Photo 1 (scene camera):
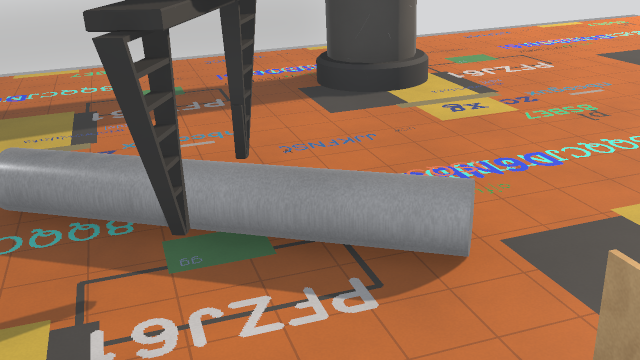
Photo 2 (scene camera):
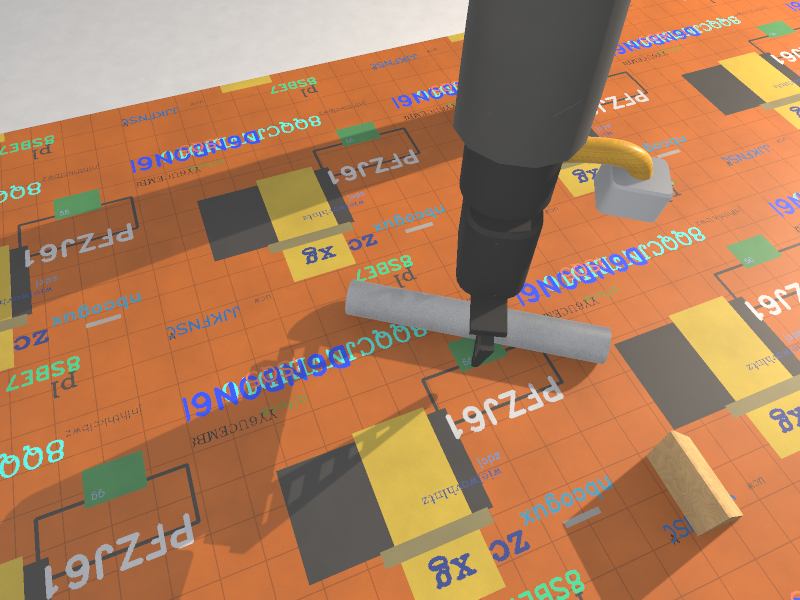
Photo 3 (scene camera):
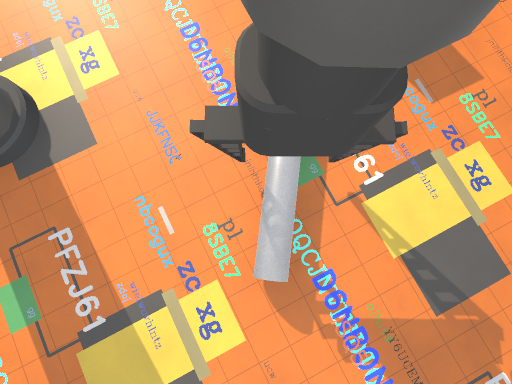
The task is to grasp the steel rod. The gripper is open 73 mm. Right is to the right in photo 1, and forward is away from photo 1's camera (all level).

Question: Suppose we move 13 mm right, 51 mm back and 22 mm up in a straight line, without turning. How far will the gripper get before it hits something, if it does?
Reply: All the way
